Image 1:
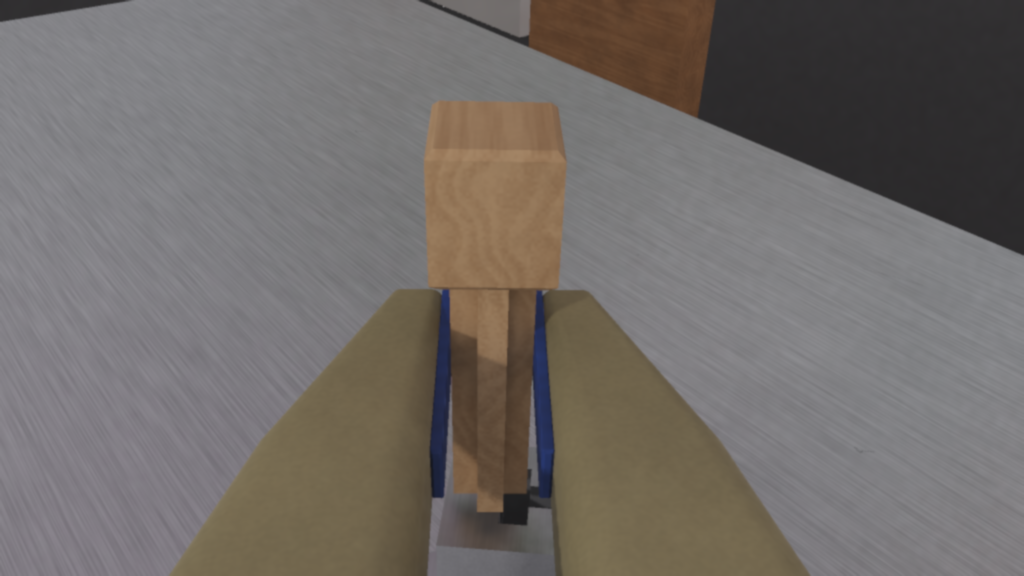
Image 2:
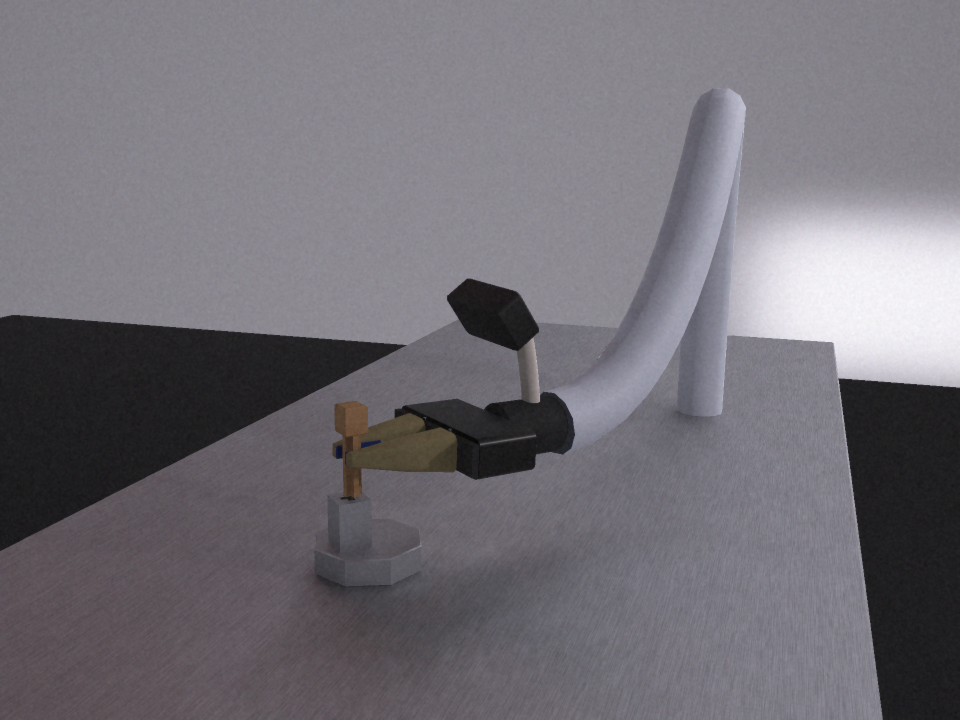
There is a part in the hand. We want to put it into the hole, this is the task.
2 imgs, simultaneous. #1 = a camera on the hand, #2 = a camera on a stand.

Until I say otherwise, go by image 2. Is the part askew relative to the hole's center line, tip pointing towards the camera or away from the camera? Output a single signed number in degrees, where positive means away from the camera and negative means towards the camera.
0

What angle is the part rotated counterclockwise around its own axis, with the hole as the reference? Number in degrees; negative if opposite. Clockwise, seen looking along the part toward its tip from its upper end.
6

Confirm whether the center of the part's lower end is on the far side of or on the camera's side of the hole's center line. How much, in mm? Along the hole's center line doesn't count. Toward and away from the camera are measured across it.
camera's side, 3.6 mm

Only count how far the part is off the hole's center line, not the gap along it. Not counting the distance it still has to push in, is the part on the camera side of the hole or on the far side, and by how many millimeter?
On the camera side, 3.6 mm.

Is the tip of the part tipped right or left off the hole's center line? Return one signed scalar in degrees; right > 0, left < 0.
0

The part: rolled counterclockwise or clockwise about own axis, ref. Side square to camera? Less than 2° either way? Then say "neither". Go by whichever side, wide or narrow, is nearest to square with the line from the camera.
counterclockwise
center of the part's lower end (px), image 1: [490, 484]
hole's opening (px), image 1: [515, 495]
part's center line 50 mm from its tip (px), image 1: [494, 216]
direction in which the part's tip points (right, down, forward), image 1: [-0.03, 0.82, 0.57]
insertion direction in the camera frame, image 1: [-0.03, 0.82, 0.57]
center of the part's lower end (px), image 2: [352, 494]
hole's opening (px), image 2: [349, 497]
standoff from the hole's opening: 3.2 mm
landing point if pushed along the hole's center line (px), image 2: [352, 499]
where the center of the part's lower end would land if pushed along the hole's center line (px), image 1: [489, 497]

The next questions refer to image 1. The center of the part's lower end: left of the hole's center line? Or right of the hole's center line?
left

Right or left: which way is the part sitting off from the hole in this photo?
left
